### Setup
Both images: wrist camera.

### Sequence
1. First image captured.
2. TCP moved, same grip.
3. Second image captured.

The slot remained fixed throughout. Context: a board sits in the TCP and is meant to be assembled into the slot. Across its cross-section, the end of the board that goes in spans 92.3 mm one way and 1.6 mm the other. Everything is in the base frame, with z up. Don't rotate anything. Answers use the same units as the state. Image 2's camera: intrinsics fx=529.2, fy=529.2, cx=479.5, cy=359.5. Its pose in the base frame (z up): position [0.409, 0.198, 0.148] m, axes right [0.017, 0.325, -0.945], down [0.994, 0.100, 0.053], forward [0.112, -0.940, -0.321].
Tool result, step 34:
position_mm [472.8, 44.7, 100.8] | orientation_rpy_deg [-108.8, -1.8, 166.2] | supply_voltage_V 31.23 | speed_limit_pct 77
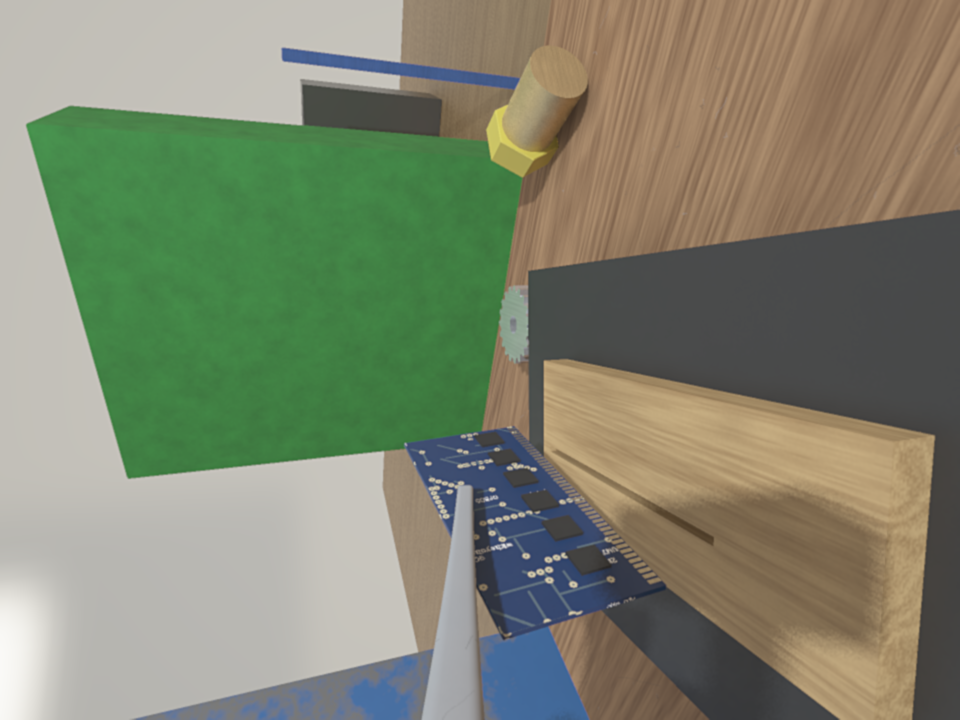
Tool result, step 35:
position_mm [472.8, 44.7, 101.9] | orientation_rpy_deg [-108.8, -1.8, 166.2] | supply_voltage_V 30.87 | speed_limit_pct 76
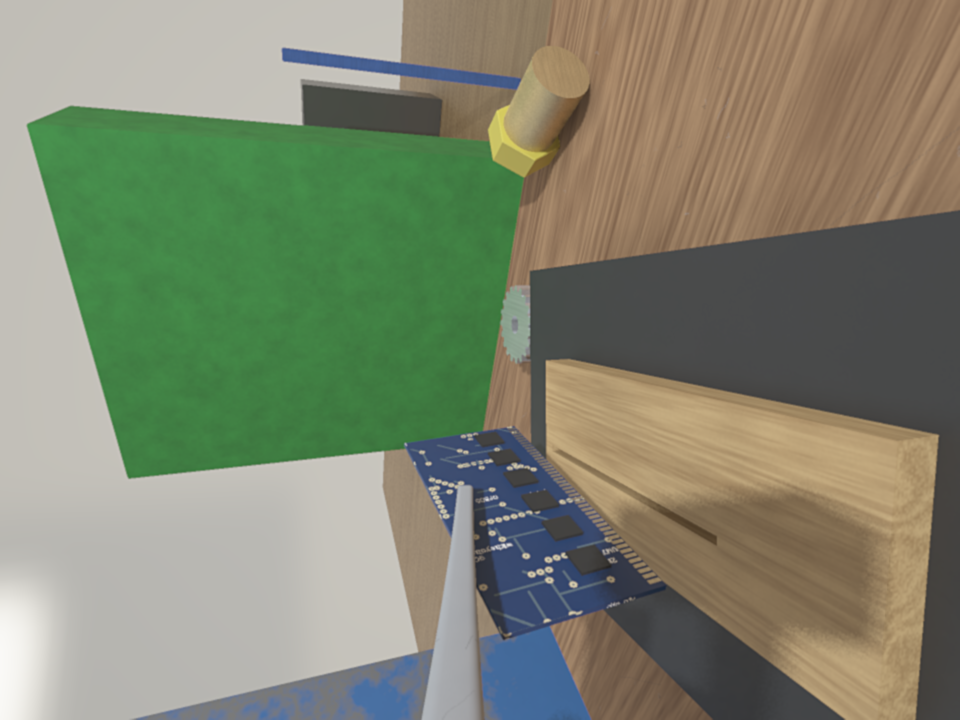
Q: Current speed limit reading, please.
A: 76%
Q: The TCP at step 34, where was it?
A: [472.8, 44.7, 100.8]
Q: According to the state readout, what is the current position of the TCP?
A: [472.8, 44.7, 101.9]
